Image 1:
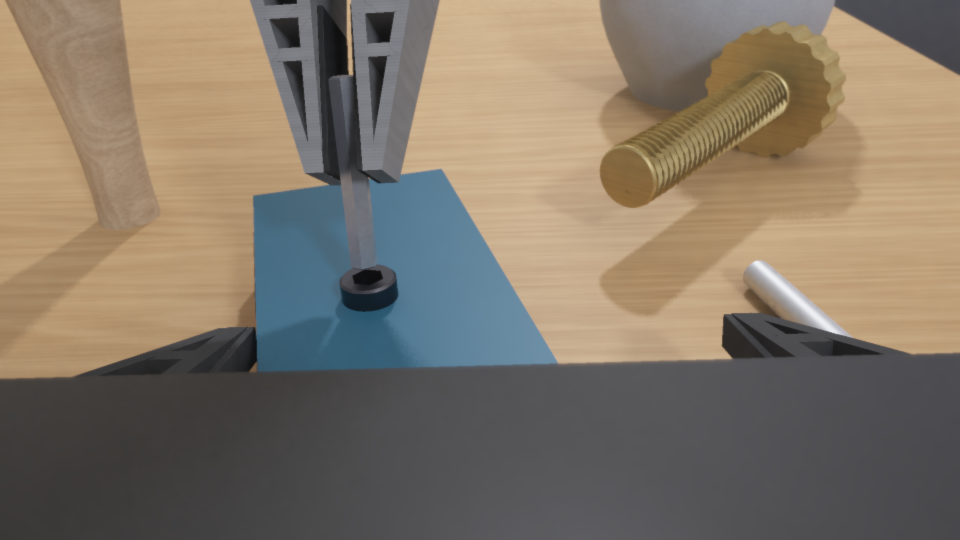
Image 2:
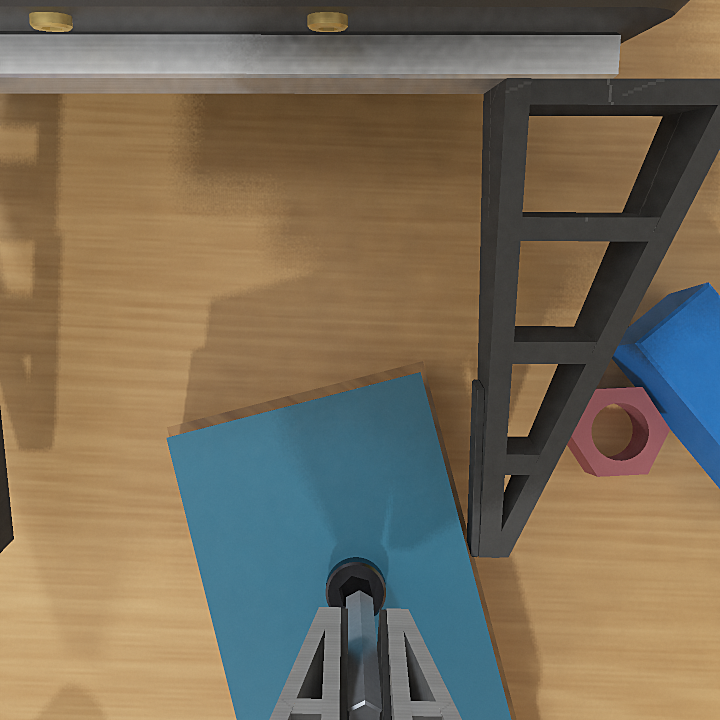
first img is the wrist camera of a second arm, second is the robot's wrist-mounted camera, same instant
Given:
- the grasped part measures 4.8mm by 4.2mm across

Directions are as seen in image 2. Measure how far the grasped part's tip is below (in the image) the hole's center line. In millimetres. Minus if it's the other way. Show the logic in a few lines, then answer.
Tip at (359, 604), hole at (355, 593)
Gap along the axis ≈ 1.5 mm
Pushed straight in, it lands at (359, 601)
Its miss has a component of 8.3 px toward the bottom of the picture
Scale that way ≈ 6.34 px/mm
Offset = 8.3 / 6.34 = 1.3 mm
Answer: 1.3

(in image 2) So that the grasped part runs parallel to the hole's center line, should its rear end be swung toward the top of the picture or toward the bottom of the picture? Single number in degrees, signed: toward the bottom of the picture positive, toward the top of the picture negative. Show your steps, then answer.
Tip at (359, 604)
30 mm back along its center line: (363, 712)
If it were straight, that would be at (361, 671)
The difference has a component of 42.1 px toward the bottom of the picture
At about 8.47 px/mm, that's 42.1 / 8.47 = 5.0 mm
Its rear end leans asin(5.0 / 30) = 10° that way, so its tip points toward the top of the picture
Answer: -10

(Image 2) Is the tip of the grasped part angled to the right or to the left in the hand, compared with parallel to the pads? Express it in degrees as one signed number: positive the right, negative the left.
0

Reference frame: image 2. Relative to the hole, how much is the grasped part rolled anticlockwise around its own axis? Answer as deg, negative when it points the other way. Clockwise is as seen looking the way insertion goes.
-16
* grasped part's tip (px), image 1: (364, 265)
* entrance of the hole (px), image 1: (367, 277)
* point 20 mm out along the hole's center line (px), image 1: (352, 167)
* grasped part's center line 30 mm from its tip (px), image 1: (344, 87)
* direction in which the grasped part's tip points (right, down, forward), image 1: [0.06, 0.94, 0.35]
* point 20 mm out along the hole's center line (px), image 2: (356, 631)
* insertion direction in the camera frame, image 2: [-0.01, 0.04, 1.00]
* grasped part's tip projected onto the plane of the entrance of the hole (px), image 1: (365, 273)

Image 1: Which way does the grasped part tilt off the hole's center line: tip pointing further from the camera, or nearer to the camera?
nearer

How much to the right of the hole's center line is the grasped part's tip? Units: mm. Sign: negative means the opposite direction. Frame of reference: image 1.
-0.2
